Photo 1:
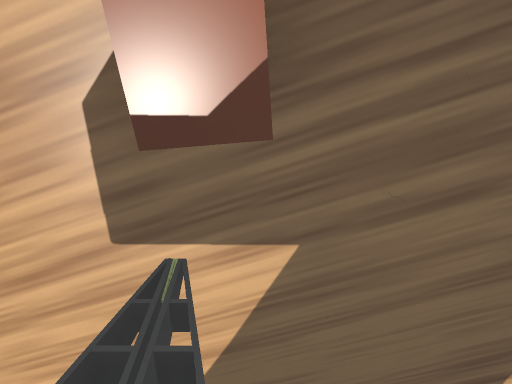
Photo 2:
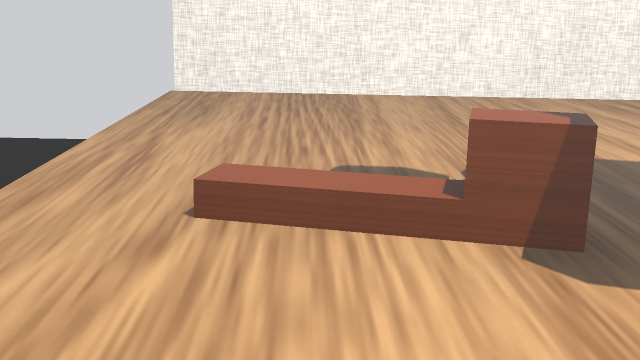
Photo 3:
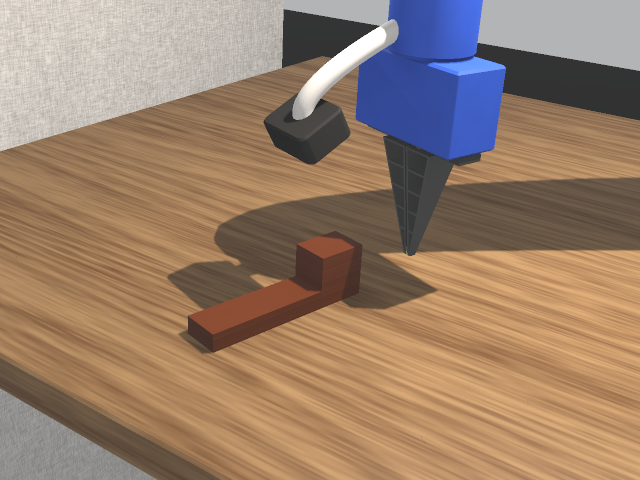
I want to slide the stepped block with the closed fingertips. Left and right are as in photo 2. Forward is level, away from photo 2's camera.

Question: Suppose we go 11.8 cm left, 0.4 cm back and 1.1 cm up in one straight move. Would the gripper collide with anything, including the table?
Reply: No
